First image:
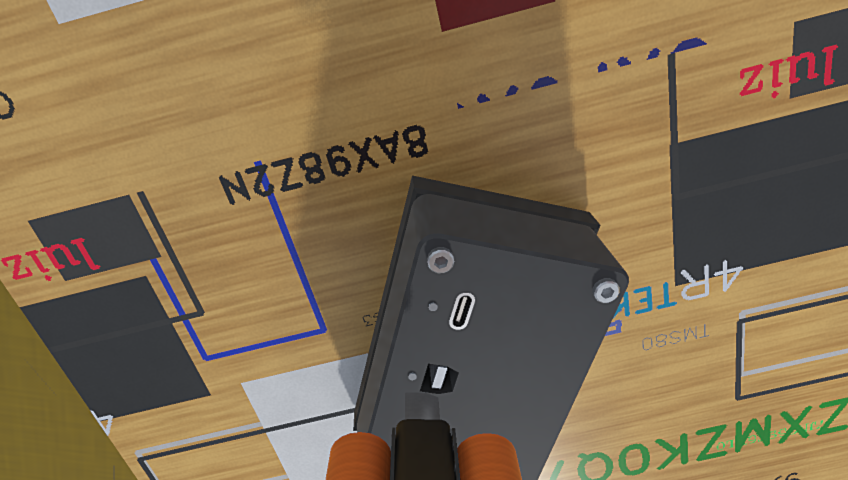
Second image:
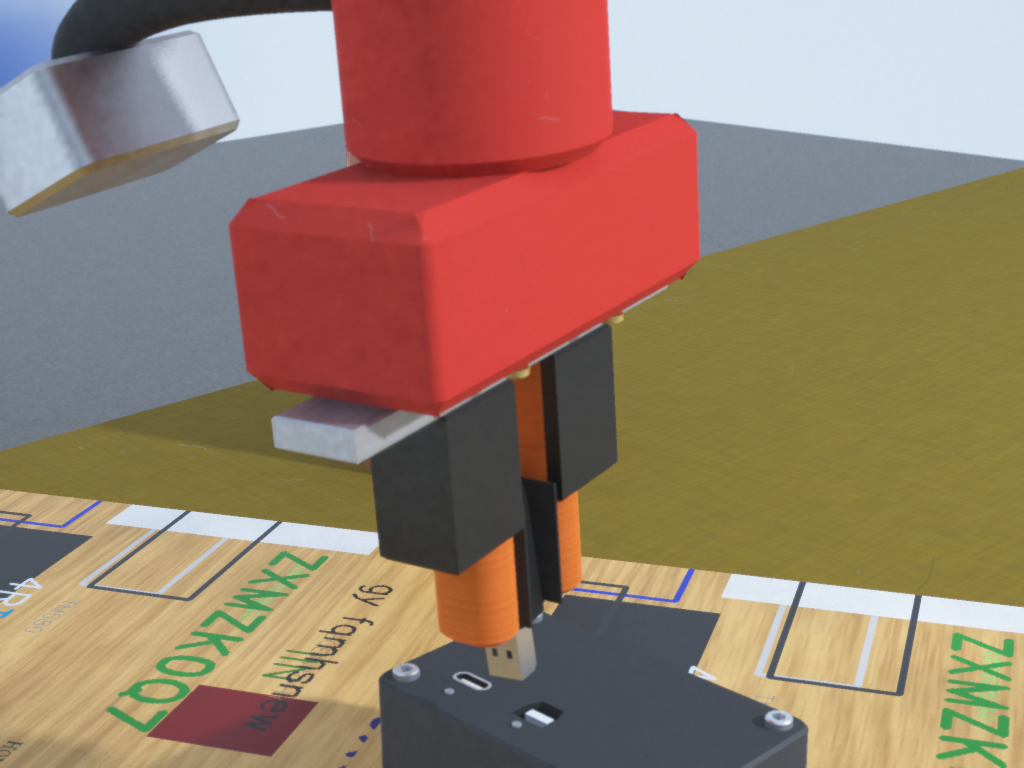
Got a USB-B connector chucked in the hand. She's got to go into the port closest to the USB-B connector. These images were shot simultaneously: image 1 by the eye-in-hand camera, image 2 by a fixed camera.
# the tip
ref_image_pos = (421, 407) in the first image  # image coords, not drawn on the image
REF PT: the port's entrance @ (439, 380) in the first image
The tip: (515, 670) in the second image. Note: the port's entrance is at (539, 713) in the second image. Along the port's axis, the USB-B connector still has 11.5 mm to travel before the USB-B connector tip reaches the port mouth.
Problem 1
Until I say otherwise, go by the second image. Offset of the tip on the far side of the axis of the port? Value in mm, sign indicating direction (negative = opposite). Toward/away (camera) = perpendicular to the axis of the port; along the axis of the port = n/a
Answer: -3.2
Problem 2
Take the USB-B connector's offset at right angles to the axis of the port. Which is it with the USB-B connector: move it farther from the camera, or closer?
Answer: Move it farther from the camera, 3.2 mm.
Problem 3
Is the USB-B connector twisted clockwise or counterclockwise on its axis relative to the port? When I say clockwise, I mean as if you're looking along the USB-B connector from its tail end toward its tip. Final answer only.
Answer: Counterclockwise
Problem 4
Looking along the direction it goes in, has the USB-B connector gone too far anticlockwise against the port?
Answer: Yes
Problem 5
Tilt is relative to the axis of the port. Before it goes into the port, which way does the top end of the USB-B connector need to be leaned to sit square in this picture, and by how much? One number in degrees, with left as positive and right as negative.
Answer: -7.2°
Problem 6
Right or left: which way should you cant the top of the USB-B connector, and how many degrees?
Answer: Right, 7.2 degrees
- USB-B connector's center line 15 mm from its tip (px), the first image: (422, 454)
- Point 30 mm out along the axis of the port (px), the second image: (538, 580)
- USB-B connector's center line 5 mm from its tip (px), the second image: (512, 648)
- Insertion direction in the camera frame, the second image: [0.01, 0.95, 0.31]
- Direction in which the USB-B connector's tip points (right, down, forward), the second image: [0.14, 0.95, 0.28]
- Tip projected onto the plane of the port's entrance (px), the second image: (516, 721)
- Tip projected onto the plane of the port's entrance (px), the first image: (418, 372)
